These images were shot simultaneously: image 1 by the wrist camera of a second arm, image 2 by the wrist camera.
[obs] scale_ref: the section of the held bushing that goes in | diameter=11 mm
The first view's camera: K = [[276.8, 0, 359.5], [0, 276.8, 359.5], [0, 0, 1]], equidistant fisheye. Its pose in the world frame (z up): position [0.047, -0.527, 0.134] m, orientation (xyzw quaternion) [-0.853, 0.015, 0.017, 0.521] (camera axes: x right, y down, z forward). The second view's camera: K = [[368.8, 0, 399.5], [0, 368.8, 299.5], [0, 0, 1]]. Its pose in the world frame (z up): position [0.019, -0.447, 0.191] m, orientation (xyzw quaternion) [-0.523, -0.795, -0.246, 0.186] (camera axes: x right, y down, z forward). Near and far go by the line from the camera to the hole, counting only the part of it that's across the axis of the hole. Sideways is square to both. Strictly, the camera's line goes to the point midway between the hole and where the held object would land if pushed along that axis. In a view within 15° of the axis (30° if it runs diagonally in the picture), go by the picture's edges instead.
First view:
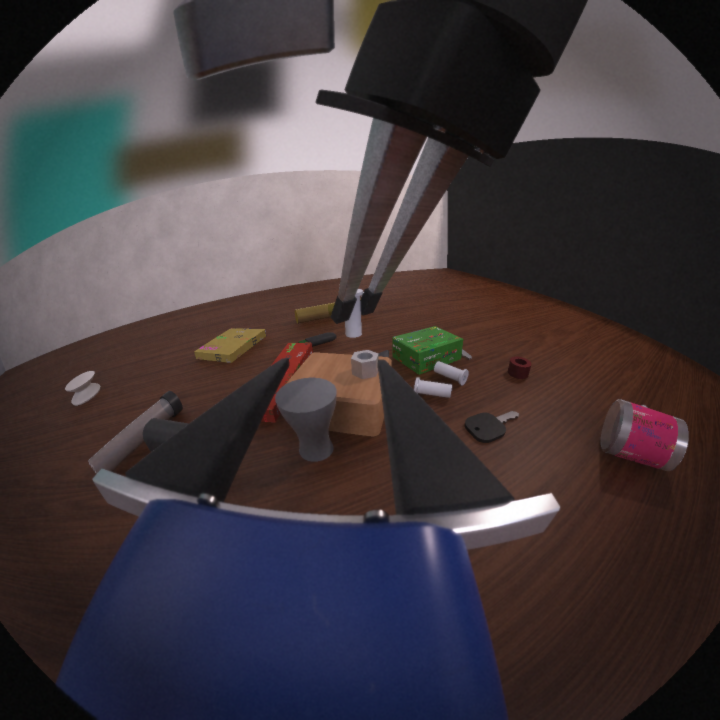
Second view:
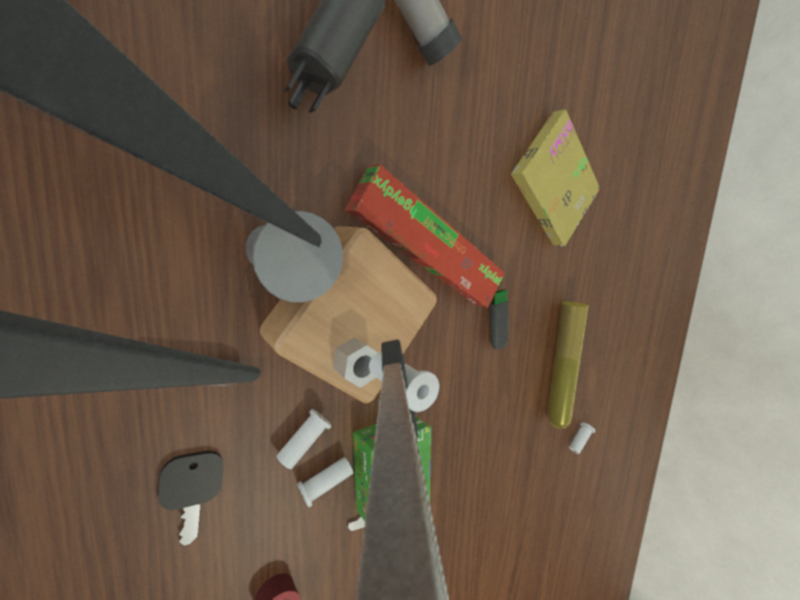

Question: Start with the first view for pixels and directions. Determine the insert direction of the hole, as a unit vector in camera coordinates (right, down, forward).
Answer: [0.04, 0.89, 0.46]

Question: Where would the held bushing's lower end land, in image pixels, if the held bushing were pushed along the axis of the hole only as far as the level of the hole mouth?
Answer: (355, 360)

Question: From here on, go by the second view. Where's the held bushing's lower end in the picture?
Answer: (380, 364)

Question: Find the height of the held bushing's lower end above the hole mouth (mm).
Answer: 20 mm

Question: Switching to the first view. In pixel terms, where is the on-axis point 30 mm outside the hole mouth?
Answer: (363, 317)

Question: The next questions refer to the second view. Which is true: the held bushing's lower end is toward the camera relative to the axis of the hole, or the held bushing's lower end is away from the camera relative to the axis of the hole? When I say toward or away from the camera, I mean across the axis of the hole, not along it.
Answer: toward

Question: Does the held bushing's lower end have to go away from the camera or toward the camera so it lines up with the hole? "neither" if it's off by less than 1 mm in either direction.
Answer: away

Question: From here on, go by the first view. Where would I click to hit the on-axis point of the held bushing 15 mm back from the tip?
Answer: (352, 313)

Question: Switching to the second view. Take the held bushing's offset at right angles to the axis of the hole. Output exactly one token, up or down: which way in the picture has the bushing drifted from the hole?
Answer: up

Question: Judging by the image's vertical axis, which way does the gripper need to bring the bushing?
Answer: Down

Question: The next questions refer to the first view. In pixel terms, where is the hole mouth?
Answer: (364, 356)

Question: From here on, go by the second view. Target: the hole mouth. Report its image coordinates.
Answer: (363, 366)

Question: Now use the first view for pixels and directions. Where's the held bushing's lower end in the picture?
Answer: (353, 334)

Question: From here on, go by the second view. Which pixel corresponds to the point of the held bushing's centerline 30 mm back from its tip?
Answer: (422, 391)

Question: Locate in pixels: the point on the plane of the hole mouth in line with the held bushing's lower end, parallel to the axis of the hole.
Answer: (358, 349)

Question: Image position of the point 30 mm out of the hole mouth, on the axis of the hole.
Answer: (397, 391)
